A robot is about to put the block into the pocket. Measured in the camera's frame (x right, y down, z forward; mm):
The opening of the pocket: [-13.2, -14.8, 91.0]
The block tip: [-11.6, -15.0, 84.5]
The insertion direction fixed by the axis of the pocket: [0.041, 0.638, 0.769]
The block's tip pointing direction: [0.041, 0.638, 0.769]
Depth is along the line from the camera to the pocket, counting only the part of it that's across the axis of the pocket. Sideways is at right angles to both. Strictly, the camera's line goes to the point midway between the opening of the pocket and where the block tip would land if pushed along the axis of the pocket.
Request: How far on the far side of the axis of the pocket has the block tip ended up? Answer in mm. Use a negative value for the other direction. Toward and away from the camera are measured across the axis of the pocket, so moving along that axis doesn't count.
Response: -4.3
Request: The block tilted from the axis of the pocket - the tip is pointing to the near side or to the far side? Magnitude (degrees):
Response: 0.0°
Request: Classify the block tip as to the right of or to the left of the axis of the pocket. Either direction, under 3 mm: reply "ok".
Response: ok
